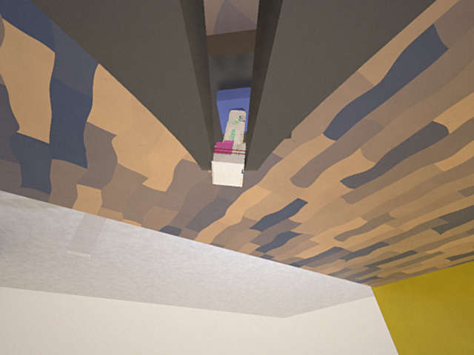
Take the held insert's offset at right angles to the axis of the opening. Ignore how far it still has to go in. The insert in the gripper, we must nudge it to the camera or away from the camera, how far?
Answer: Away from the camera, 4 mm.
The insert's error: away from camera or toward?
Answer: Toward the camera.
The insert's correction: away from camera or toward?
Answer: Away from the camera.
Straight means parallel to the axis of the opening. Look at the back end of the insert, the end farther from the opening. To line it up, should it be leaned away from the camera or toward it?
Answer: Away
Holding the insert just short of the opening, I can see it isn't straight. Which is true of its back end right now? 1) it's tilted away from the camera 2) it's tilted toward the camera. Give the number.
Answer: 2
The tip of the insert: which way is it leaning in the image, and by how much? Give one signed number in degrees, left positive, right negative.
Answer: -6.3°
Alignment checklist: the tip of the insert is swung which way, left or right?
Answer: right
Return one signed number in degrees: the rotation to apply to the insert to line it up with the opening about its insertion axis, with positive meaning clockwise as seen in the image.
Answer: -8.3
